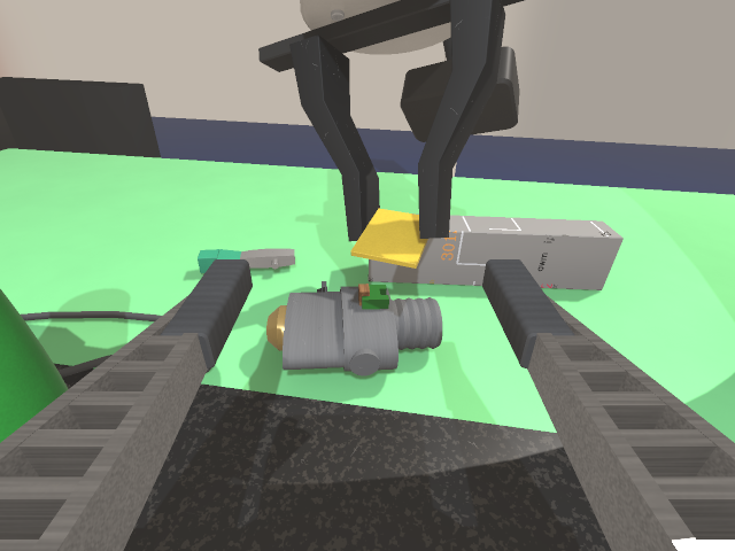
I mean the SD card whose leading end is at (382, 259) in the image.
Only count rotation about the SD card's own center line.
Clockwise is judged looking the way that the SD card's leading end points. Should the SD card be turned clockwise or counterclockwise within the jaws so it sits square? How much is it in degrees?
15.6° clockwise
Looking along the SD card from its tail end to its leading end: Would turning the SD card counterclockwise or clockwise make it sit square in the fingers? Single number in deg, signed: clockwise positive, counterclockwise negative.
15.6
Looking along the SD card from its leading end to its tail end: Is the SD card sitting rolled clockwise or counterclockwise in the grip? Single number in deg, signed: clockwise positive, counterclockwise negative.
15.6
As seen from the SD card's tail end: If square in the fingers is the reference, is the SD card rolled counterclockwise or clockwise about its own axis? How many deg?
15.6° counterclockwise
